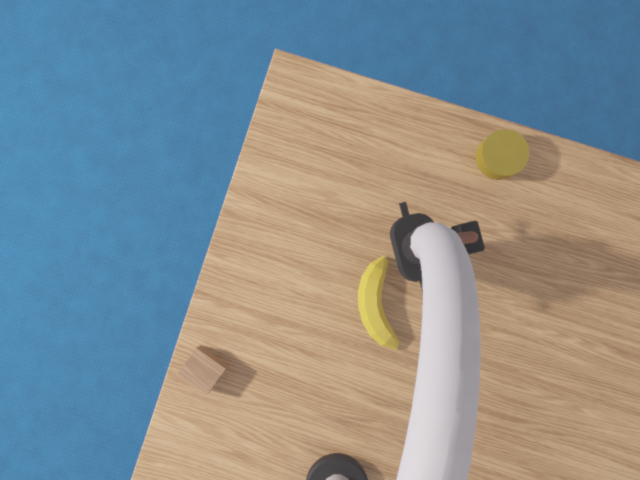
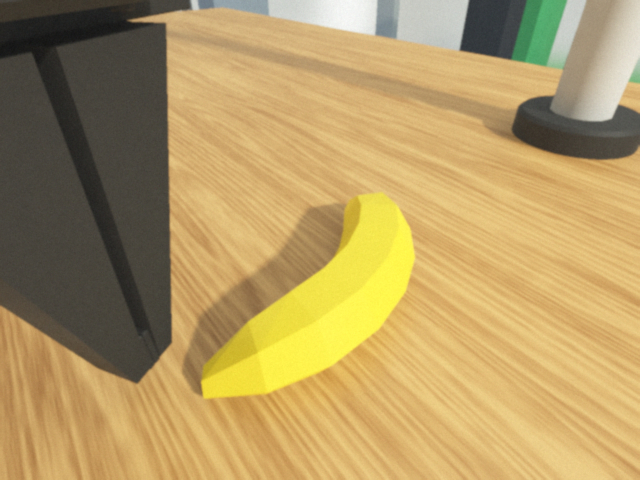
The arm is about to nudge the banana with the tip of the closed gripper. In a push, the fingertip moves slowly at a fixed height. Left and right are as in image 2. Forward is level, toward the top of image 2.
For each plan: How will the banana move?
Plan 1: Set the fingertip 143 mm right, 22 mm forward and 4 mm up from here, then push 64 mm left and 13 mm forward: It slides along with almost no turn.
